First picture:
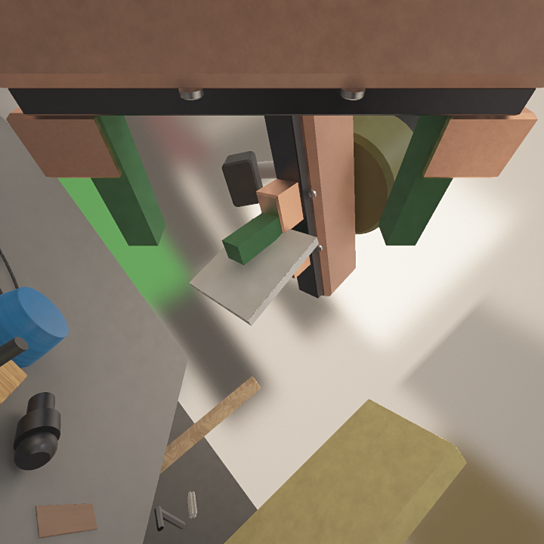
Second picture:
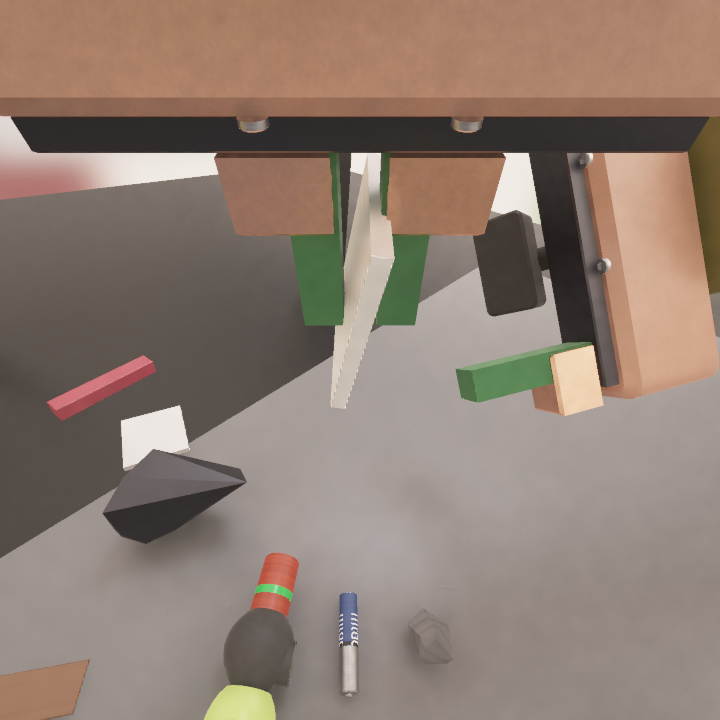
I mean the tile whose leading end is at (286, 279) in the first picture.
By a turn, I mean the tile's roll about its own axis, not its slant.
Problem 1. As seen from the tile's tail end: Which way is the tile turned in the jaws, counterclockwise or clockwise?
Clockwise
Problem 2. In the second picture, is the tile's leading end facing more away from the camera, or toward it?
Away
